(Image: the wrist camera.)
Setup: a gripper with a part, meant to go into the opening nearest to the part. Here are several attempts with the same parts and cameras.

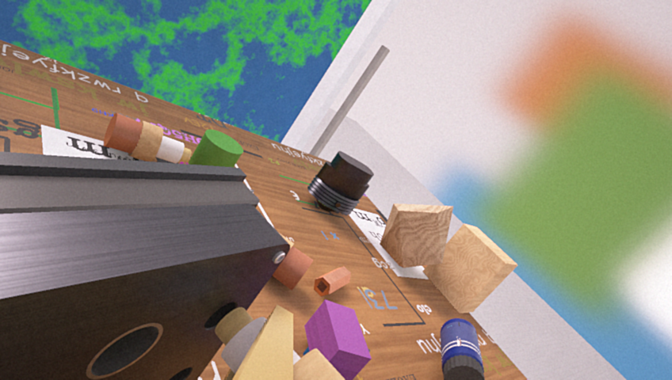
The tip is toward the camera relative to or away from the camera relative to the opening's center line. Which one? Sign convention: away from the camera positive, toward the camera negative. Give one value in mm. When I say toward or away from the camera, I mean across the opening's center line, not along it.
+1.2
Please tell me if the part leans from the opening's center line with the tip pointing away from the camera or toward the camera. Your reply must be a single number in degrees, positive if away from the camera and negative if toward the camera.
-0.8
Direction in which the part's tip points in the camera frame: [-0.70, -0.62, 0.35]

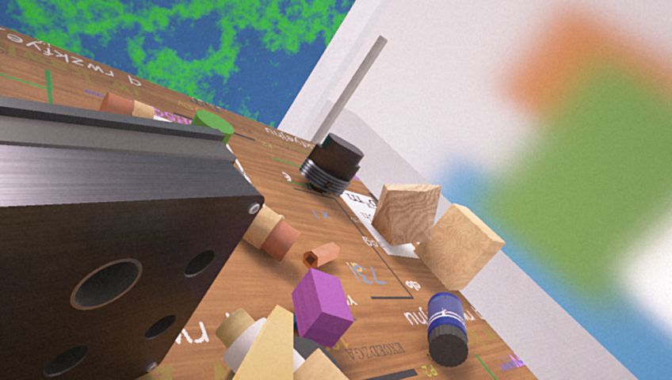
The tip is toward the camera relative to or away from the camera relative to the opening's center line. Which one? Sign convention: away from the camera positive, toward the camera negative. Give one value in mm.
-0.2
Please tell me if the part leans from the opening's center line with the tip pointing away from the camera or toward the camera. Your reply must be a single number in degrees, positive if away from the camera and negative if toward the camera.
-5.3
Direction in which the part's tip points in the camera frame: [-0.72, -0.64, 0.26]

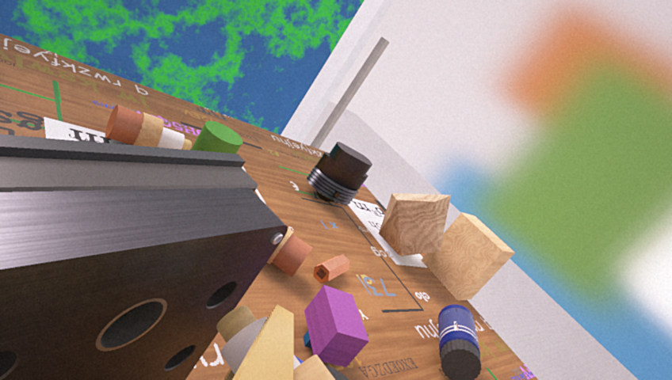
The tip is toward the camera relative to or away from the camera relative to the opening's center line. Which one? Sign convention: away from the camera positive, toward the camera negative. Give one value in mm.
-2.2
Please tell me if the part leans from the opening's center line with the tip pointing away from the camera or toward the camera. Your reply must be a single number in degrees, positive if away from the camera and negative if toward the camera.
-3.0
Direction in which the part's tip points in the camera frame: [-0.63, -0.69, 0.34]

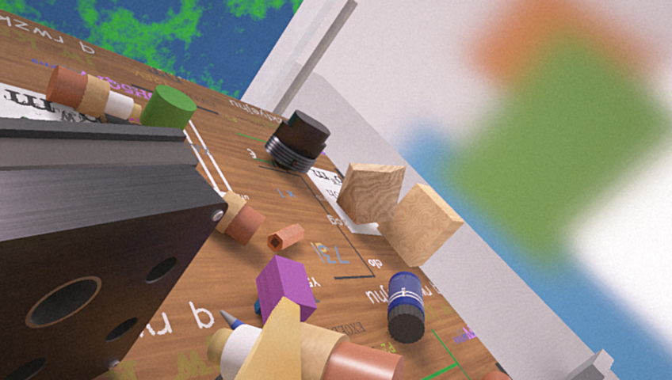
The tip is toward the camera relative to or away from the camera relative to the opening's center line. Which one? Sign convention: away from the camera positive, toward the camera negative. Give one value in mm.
+2.6
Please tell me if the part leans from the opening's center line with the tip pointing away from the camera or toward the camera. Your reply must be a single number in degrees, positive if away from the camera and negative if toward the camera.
+24.4
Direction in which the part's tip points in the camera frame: [-0.92, -0.14, 0.36]

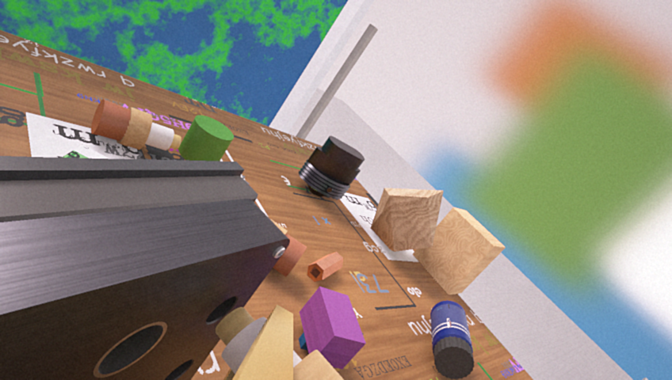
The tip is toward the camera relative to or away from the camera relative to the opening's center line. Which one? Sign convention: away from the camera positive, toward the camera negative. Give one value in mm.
0.0
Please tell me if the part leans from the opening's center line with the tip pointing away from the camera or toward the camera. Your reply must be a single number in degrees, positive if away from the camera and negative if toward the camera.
+0.3
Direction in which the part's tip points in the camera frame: [-0.69, -0.64, 0.32]

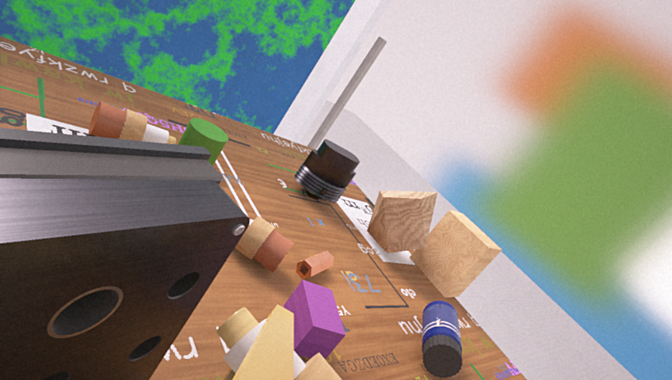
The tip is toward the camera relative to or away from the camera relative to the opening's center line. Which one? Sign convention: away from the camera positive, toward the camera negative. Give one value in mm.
-3.9
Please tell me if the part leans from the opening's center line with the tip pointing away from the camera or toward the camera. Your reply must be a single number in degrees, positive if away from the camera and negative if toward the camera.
-10.7
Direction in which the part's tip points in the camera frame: [-0.67, -0.71, 0.19]

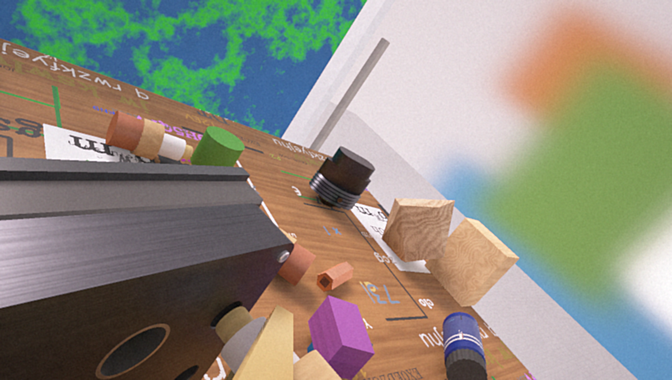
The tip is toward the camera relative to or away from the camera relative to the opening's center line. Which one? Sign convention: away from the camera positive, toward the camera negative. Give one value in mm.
0.0
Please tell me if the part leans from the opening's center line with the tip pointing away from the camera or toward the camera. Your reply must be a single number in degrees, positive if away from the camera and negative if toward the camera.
0.0
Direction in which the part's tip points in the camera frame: [-0.68, -0.63, 0.36]
